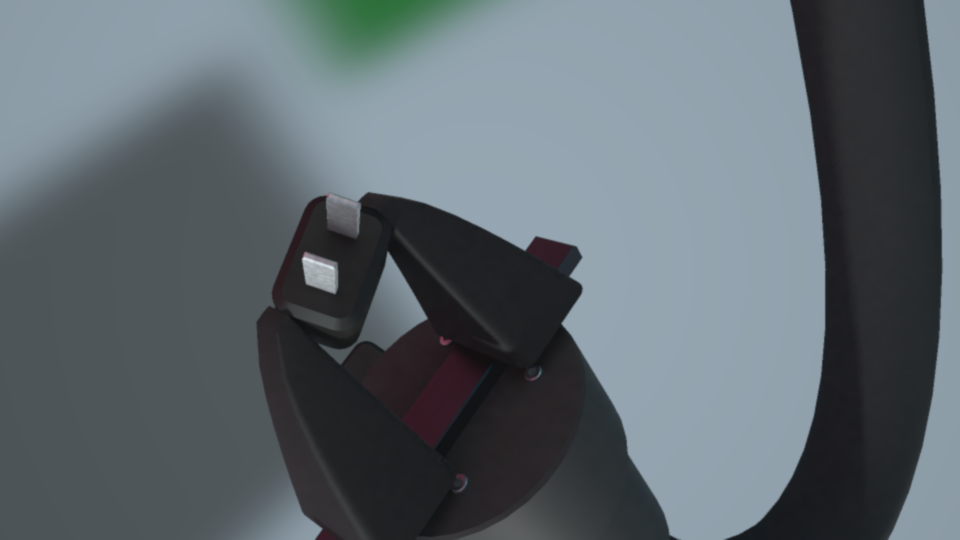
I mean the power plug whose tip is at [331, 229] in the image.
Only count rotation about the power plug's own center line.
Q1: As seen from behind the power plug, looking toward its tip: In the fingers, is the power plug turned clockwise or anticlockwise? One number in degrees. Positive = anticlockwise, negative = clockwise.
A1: -18

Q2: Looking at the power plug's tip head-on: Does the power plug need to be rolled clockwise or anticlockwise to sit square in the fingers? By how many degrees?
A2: clockwise, 18°

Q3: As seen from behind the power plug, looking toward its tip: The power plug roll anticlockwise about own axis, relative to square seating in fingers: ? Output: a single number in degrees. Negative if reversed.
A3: -18
